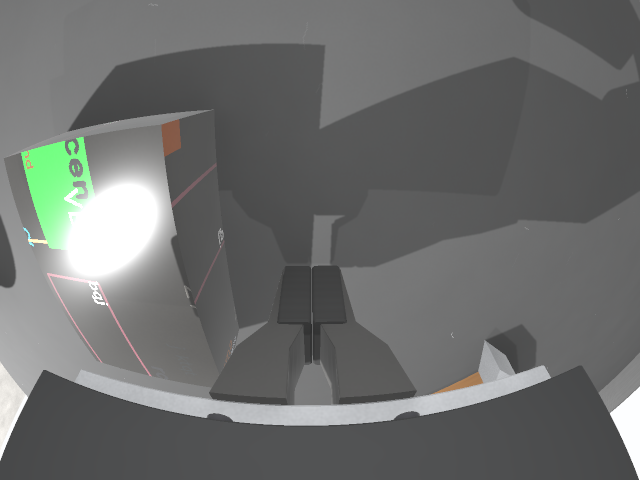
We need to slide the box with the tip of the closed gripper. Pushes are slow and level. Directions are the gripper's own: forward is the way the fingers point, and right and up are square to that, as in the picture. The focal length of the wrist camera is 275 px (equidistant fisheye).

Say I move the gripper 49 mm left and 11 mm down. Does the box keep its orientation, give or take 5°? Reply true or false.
false
